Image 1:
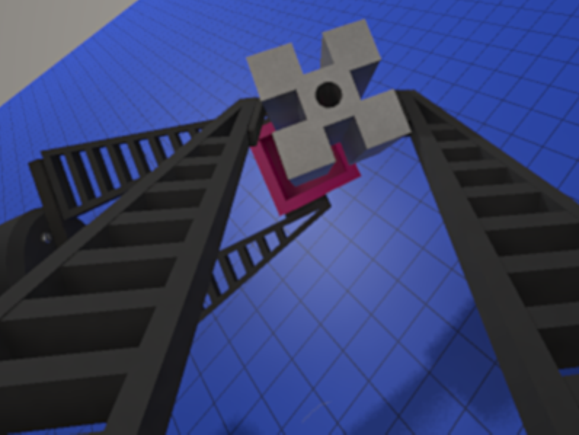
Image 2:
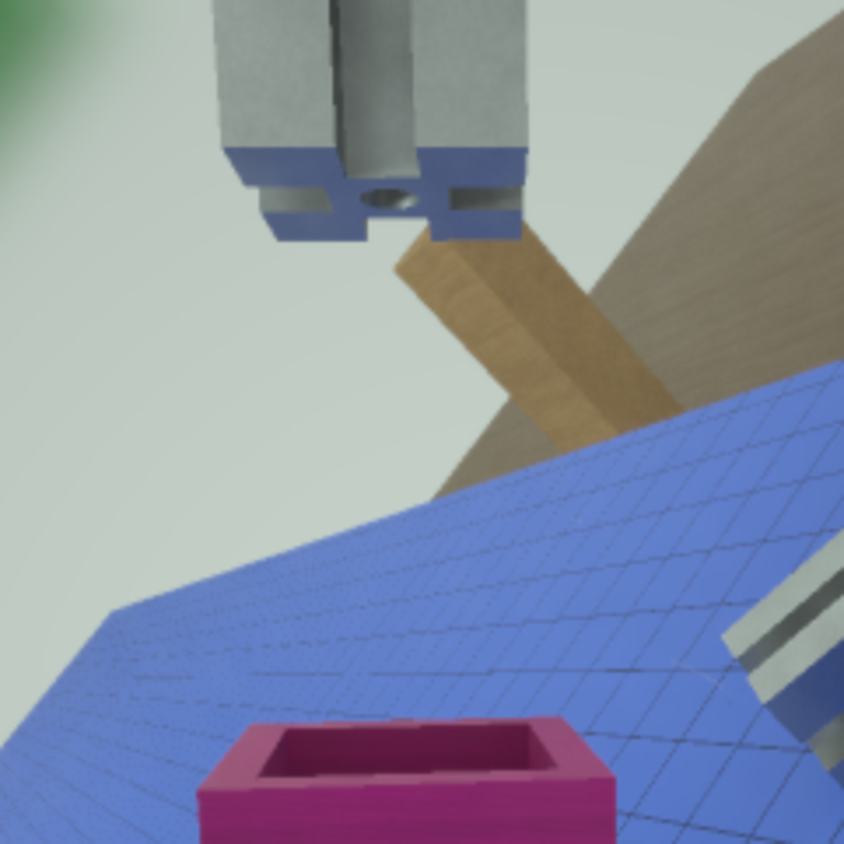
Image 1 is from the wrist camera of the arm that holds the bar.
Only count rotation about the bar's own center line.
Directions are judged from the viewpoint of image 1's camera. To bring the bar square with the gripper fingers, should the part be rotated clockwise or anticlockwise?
clockwise
